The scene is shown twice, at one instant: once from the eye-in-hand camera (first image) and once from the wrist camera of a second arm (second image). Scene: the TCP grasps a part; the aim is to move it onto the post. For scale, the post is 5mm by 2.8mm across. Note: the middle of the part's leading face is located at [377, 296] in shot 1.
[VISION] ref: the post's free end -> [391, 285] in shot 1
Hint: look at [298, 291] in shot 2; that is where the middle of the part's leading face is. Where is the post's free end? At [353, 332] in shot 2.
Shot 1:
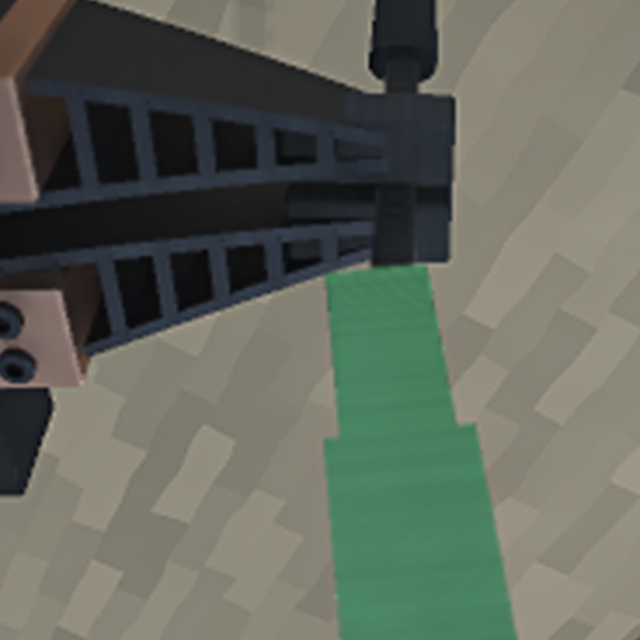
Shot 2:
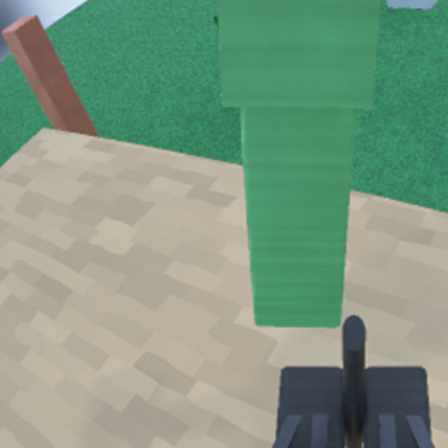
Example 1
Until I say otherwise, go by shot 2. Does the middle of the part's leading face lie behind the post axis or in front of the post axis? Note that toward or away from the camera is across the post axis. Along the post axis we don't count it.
in front
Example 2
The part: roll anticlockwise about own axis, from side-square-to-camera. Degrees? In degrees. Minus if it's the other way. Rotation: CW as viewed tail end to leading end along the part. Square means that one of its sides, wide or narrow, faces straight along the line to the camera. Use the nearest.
-2
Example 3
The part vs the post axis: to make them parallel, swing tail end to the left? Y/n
yes
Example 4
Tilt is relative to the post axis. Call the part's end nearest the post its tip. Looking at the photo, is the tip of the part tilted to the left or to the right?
To the left.
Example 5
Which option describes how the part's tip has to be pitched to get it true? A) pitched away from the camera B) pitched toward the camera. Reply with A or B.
A
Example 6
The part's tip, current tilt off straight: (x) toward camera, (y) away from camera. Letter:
x
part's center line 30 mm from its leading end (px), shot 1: [409, 529]
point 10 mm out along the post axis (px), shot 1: [388, 343]
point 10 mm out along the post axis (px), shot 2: [353, 274]
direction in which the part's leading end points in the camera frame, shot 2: [-0.05, 0.74, 0.67]
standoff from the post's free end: 8.9 mm
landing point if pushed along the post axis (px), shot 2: [304, 341]
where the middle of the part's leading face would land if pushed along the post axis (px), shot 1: [380, 246]
